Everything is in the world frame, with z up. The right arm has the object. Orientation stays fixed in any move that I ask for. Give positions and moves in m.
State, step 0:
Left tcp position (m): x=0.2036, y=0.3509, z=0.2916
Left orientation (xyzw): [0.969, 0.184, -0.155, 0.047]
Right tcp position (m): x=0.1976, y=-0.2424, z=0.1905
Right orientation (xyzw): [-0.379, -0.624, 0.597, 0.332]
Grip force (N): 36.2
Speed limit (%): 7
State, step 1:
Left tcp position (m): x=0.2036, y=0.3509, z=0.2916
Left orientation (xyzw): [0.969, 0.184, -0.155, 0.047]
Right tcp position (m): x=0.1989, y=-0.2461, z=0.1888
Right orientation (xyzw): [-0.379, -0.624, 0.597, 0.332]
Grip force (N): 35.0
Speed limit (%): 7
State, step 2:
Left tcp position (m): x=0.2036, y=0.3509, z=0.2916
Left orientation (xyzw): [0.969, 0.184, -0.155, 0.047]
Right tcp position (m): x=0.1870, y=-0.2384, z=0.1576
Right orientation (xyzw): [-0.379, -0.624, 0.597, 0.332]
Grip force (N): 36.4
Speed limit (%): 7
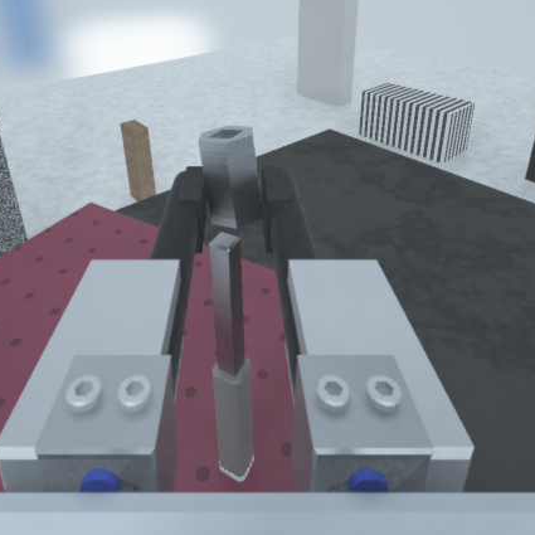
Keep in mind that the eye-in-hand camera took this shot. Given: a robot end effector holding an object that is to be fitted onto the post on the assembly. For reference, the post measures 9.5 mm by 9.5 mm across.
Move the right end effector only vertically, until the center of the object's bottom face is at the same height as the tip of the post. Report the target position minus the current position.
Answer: x=0.0000, y=0.0000, z=-0.0099
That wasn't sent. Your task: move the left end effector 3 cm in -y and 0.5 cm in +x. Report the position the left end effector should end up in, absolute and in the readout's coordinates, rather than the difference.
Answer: x=0.2086, y=0.3209, z=0.2916
